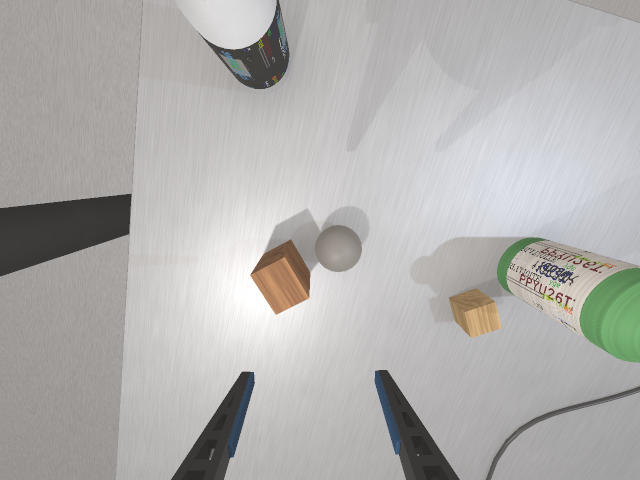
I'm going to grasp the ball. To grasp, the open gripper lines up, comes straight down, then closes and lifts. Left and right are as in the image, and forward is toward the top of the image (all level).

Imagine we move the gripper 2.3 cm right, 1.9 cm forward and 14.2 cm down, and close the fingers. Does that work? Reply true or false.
true

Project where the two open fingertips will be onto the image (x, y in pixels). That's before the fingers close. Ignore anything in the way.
(310, 247) and (366, 247)
